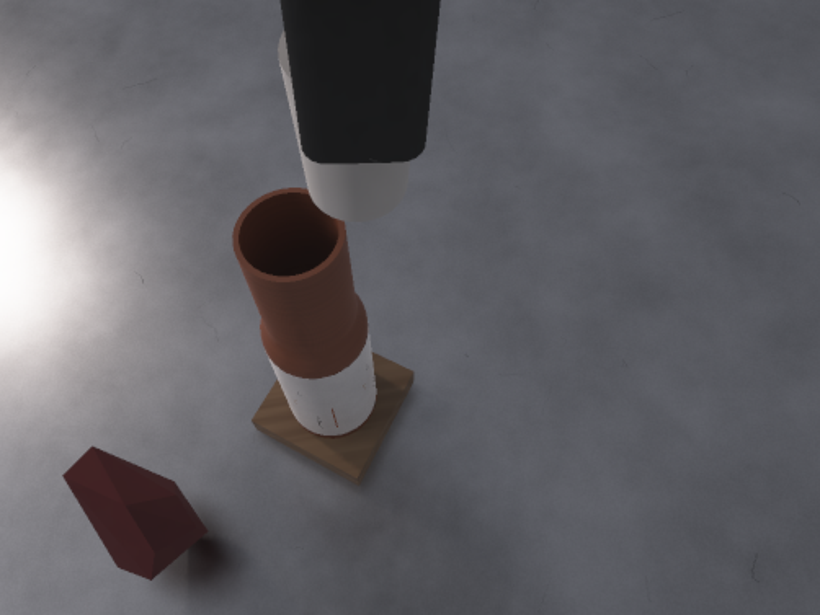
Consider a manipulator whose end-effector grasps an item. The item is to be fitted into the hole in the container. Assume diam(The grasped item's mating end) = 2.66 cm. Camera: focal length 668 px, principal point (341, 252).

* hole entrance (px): (288, 232)
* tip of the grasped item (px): (357, 180)
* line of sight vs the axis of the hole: 35.6°
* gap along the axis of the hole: 16.2 mm
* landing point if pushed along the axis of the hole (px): (361, 217)
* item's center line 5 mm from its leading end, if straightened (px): (356, 167)

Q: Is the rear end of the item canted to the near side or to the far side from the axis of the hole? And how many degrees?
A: near side, 2.4°

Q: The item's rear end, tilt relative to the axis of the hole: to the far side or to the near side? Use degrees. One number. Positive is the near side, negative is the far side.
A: 2.4

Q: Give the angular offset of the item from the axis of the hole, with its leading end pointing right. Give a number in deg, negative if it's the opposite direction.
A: -1.5
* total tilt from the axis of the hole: 2.9°
